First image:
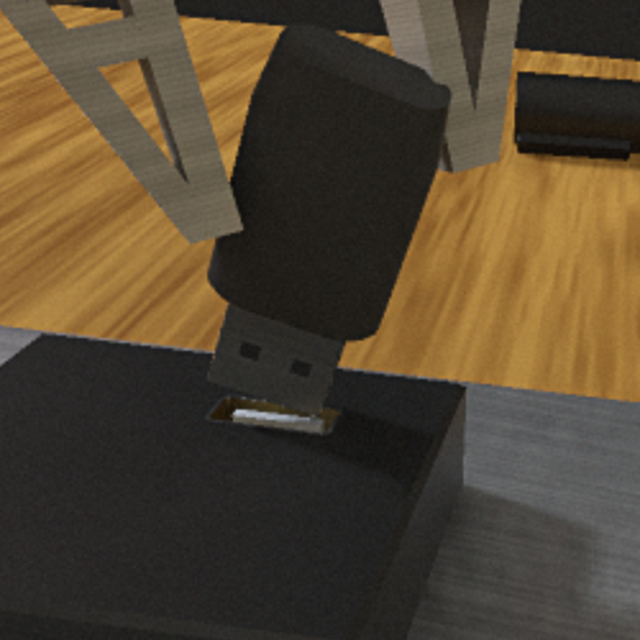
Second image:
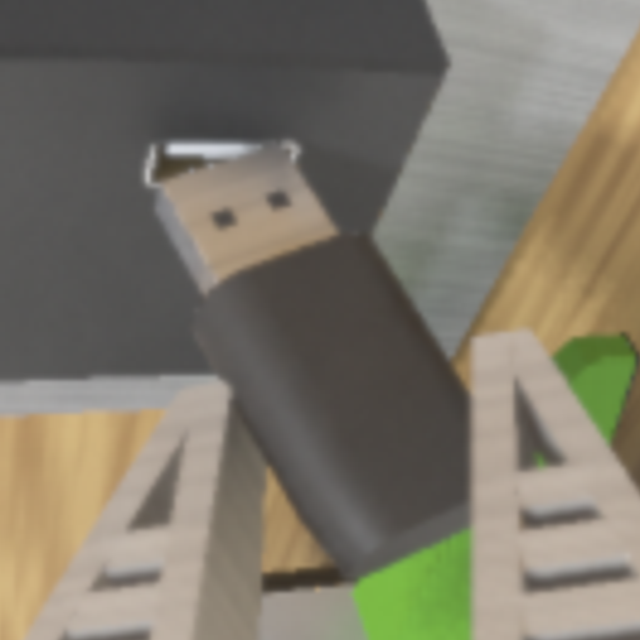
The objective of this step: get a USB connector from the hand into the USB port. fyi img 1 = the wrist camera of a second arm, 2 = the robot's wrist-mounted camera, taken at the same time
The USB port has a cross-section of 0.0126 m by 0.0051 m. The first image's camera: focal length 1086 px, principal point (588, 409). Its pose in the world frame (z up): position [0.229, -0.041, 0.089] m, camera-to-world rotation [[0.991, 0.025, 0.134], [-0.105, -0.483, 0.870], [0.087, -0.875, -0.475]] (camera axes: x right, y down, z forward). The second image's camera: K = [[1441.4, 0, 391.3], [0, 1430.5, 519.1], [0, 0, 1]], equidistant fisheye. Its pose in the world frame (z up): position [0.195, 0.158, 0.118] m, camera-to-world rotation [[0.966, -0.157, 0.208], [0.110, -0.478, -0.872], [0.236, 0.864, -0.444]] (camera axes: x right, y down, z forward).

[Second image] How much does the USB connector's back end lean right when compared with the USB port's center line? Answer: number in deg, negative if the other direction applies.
15
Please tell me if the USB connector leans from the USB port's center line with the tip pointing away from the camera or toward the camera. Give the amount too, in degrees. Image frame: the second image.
toward, 12°
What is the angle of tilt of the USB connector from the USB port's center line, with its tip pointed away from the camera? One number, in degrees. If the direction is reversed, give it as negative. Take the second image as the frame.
-12
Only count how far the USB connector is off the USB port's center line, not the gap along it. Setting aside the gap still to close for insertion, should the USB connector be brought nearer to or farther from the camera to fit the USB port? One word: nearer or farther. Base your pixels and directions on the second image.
farther
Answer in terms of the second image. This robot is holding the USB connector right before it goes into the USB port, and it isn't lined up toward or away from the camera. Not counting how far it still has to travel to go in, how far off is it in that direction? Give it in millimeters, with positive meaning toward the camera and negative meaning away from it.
+1.3 mm
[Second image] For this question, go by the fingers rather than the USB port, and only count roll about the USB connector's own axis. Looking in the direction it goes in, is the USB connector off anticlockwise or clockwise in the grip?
clockwise
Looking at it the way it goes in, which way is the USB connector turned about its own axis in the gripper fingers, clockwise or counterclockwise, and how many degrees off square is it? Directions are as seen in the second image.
31° clockwise
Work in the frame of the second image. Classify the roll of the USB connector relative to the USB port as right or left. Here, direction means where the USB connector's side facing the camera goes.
left
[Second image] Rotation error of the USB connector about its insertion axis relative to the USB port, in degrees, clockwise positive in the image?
-7
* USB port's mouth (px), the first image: (275, 414)
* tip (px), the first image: (268, 389)
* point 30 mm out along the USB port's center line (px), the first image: (258, 133)
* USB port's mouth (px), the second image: (221, 163)
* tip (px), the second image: (217, 174)
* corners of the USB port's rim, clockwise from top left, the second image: (158, 142), (295, 145), (281, 183), (147, 181)
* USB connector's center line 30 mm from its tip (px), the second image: (385, 455)
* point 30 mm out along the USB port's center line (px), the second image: (287, 441)
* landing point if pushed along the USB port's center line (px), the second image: (213, 155)
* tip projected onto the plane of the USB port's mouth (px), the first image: (269, 409)
